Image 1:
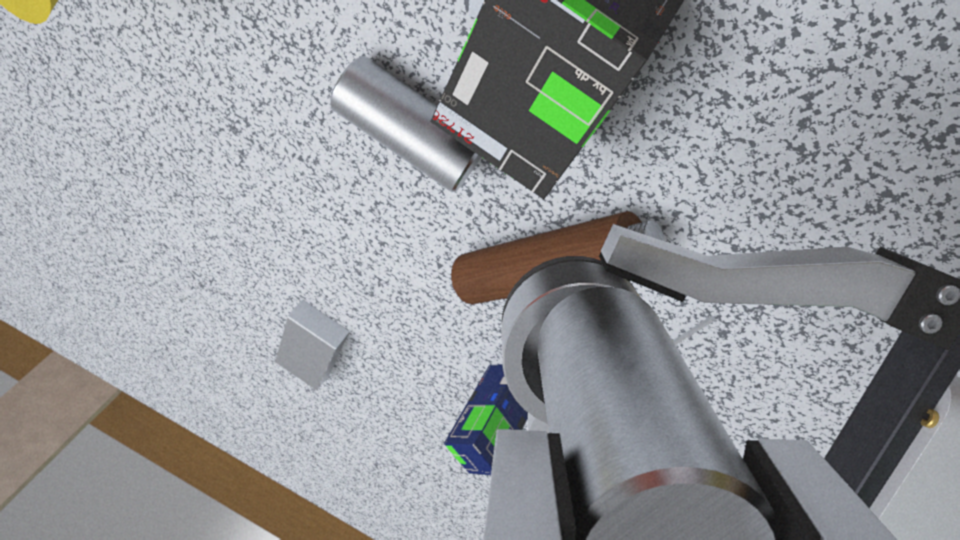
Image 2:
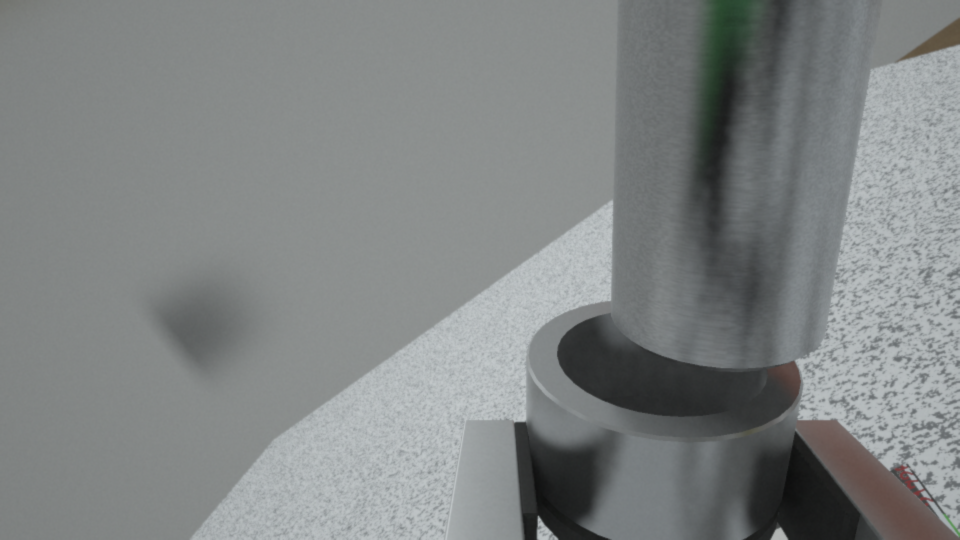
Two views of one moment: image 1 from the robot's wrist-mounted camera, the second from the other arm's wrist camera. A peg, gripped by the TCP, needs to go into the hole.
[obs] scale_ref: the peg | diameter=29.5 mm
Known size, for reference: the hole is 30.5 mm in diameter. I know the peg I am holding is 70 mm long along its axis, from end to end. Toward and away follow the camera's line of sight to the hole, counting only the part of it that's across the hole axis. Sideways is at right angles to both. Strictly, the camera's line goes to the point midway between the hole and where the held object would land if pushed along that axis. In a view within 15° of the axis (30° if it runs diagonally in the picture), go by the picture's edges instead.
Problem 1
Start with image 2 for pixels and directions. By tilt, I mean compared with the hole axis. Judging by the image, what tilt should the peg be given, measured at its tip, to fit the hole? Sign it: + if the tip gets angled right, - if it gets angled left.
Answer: -2°
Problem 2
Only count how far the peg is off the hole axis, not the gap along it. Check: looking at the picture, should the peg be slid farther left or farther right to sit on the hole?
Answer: Farther left
